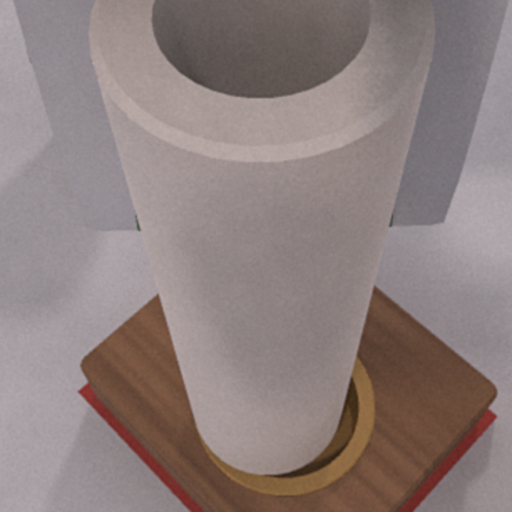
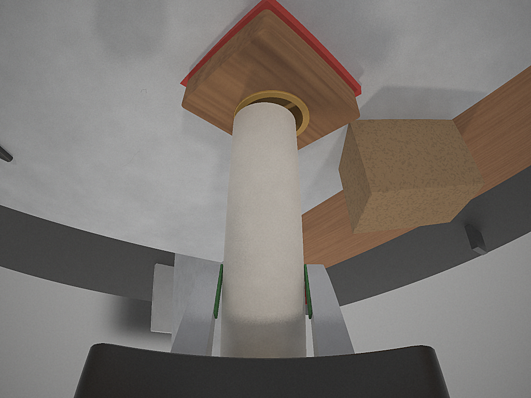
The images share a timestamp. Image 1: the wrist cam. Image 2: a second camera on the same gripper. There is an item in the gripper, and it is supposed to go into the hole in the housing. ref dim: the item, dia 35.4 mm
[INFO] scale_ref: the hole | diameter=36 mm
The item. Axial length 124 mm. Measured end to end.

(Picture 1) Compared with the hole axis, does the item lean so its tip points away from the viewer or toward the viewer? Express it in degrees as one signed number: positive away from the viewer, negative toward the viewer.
0
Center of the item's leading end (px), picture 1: (267, 400)
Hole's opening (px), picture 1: (284, 403)
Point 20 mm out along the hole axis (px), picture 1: (285, 373)
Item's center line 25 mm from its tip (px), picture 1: (266, 362)
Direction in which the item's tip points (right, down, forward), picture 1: [0.02, 0.46, 0.89]
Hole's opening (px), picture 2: (271, 120)
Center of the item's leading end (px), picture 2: (264, 124)
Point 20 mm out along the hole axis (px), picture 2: (272, 147)
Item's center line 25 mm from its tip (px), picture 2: (264, 160)
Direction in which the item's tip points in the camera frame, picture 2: [0.00, -0.89, 0.46]
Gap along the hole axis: 3.2 mm
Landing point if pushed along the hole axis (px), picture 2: (264, 120)
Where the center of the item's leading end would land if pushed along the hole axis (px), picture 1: (267, 404)
